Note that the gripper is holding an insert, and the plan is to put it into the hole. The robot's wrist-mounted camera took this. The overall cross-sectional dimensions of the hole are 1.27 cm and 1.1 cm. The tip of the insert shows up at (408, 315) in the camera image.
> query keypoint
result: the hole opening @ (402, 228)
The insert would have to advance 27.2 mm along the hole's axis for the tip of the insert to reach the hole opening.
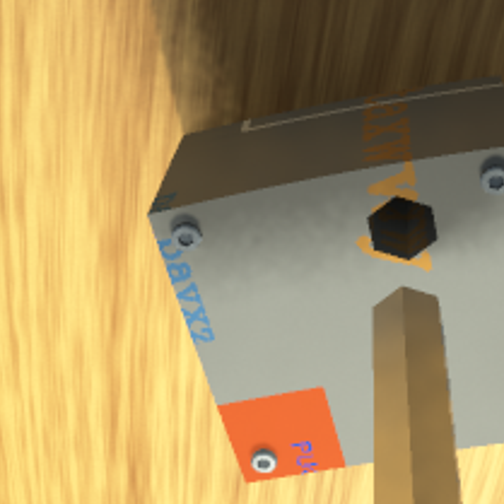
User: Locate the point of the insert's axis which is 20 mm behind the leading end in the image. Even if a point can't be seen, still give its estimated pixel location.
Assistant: (413, 395)
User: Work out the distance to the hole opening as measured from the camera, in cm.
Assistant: 16.8 cm
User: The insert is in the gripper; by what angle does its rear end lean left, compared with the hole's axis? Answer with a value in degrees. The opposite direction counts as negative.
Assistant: 0.0
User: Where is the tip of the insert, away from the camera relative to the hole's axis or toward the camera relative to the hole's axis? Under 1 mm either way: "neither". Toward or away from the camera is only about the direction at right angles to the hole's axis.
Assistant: neither
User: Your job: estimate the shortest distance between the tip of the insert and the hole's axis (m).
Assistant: 0.0007 m
